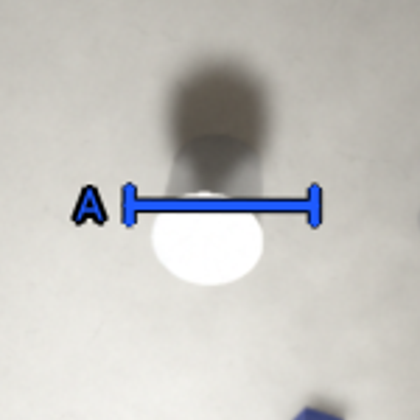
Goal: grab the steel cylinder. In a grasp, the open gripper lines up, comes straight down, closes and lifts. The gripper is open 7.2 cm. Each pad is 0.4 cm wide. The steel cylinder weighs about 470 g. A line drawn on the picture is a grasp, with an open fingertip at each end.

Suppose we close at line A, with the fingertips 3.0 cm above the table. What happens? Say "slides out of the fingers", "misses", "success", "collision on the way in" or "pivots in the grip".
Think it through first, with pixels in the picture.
Open fingertips: (129, 205) and (314, 205)
Way in: clear.
The fingers overlap it by 1.8 cm from their tips.
Width at the pads: 3.8 cm
Once gripped, the pads press on it about 10° from head-on.
Weight: about 470 g
Center of mass: (212, 205), 0.4 cm horizontally from the middle of where it's gripped
The pads can hold that.
Answer: success
